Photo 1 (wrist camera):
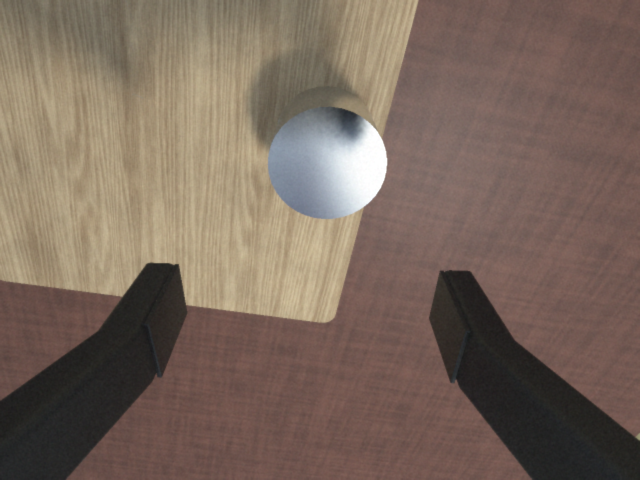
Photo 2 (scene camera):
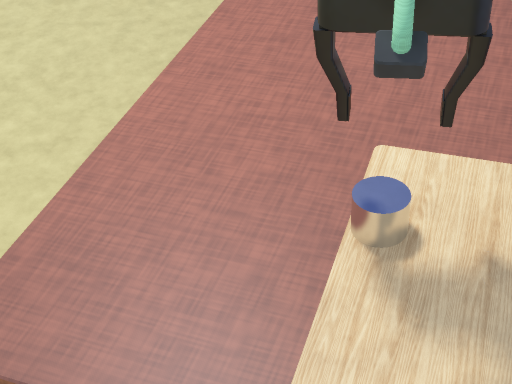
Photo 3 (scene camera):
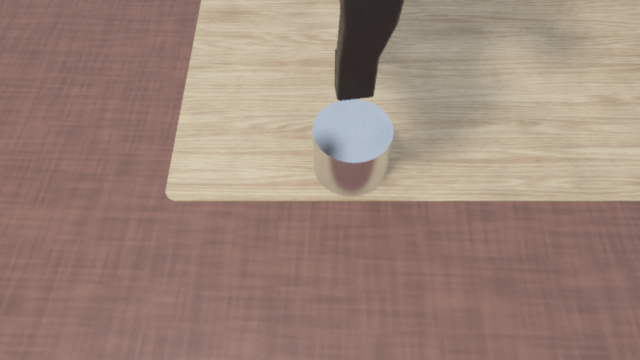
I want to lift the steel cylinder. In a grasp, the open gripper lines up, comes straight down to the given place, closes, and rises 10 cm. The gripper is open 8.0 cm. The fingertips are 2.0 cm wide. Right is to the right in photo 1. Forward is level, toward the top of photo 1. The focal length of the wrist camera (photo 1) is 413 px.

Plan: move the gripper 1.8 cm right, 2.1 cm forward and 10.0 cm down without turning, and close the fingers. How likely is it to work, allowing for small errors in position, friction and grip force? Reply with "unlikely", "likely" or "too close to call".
too close to call
